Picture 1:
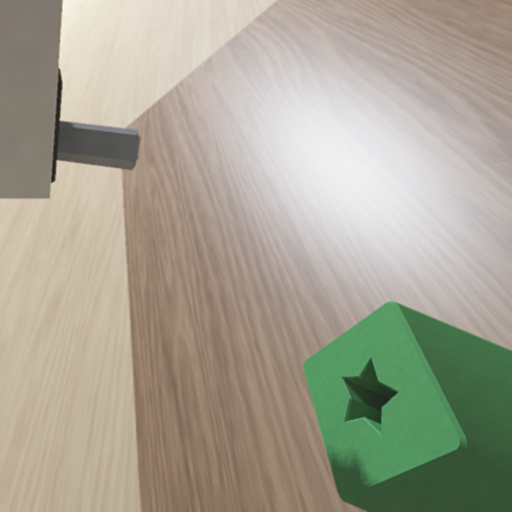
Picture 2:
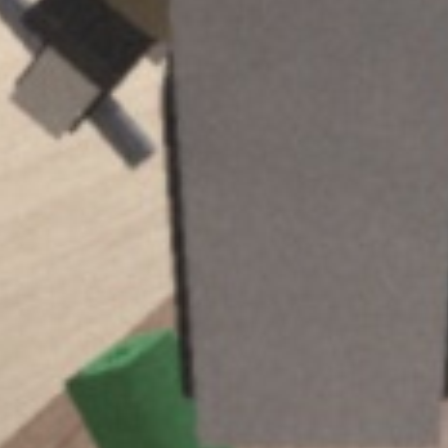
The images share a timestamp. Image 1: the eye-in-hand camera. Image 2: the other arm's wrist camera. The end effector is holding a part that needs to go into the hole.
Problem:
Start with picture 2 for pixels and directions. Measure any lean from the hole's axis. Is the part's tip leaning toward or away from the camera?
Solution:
It's leaning toward the camera.
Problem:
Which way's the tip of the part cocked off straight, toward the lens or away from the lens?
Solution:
Toward
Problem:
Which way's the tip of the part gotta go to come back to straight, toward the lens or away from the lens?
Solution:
Away
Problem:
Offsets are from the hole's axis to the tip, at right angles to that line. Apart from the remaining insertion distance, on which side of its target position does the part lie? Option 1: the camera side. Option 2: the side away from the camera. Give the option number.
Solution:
2
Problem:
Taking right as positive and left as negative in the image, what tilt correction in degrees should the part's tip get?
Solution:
-13.7°
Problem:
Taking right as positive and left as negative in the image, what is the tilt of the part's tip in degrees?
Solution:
13.7°
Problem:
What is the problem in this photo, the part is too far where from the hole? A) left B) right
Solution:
B
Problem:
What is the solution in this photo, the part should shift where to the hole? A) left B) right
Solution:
A
